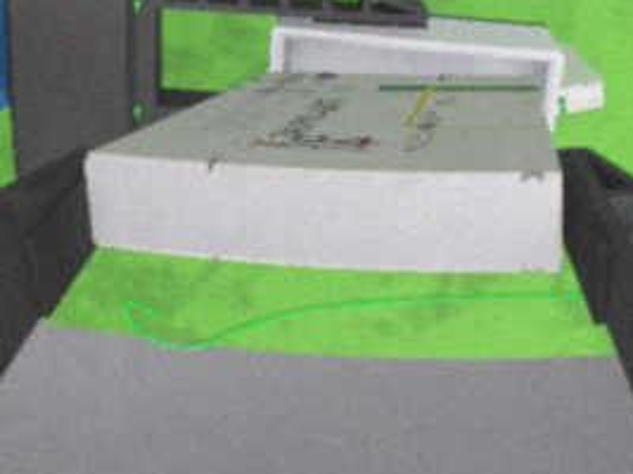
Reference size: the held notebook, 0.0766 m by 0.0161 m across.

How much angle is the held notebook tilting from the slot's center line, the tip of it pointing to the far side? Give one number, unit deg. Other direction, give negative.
13

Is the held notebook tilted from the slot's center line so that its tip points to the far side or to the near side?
far side

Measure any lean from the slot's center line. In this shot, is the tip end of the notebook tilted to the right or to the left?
It's tilted to the right.

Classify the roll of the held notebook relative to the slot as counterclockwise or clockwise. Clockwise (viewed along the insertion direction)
counterclockwise
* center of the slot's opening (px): [415, 84]
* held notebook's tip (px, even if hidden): [402, 100]
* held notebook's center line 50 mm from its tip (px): [374, 136]
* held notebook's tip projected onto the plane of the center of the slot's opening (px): [401, 86]
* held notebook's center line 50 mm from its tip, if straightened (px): [403, 181]
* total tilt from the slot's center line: 15°
